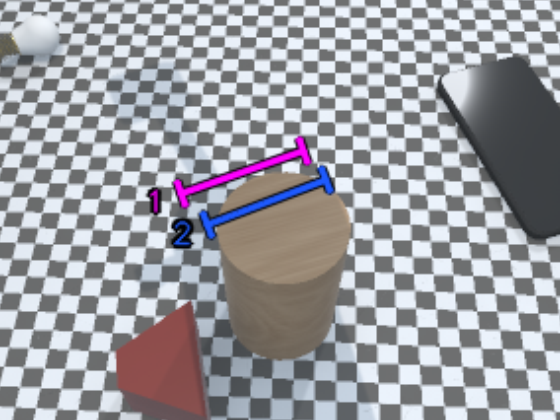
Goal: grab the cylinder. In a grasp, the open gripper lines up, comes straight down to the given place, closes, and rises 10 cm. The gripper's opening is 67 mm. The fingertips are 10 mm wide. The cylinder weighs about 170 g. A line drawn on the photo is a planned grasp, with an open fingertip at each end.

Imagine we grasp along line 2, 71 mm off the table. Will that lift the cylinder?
No.
